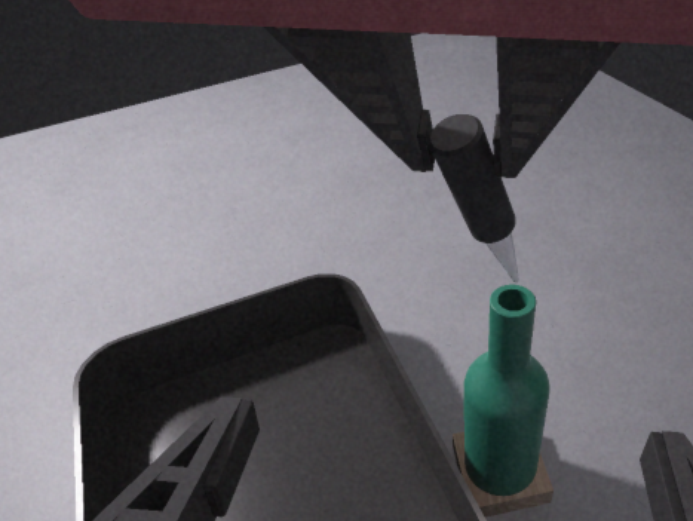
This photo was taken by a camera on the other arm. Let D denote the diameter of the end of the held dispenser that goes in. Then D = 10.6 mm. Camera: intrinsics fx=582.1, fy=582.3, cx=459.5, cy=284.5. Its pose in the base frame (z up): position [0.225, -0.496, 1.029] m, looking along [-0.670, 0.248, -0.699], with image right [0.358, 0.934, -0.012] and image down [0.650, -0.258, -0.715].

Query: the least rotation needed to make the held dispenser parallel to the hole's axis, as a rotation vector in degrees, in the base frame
[-20, -6, 0]
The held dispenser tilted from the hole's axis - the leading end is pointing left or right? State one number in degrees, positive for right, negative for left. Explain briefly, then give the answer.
Leading end at (516, 280)
50 mm back along its center line: (477, 188)
If it were straight, that would be at (526, 156)
The difference has a component of 45.1 px left
At about 3.5 px/mm, that's 45.1 / 3.5 = 12.9 mm
Its rear end leans asin(12.9 / 50) = 15° that way, so its leading end points right
Answer: 15
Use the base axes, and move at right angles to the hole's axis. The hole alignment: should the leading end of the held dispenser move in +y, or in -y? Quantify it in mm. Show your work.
Move right ≈ -0.7 mm, along [0.47, 0.88, 0.00]
Move away from the camera ≈ -1.3 mm, along [-0.88, 0.47, 0.00]
y: -0.7 × 0.88 + -1.3 × 0.47 = -1.2 mm
Answer: -y, 1.2 mm
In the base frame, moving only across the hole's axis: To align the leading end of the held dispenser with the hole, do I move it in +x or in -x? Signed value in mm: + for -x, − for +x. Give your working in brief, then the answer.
Move right ≈ -0.7 mm, along [0.47, 0.88, 0.00]
Move away from the camera ≈ -1.3 mm, along [-0.88, 0.47, 0.00]
x: -0.7 × 0.47 + -1.3 × -0.88 = 0.8 mm
Answer: -0.8
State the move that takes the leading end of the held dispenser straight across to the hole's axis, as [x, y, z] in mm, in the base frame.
[0.8, -1.2, 0.0]
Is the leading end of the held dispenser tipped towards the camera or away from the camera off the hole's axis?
away
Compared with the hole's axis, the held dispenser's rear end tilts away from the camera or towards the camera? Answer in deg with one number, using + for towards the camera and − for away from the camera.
15
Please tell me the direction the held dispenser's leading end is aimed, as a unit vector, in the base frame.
[-0.10, 0.34, -0.93]
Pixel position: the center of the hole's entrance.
(513, 299)
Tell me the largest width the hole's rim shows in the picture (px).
31 px
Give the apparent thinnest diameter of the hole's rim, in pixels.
22 px
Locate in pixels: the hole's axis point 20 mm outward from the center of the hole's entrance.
(516, 258)
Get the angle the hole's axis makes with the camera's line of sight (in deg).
44 degrees
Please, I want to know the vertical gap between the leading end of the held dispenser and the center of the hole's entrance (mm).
8.5 mm
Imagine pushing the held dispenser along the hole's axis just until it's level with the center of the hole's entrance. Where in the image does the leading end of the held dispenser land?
(515, 297)
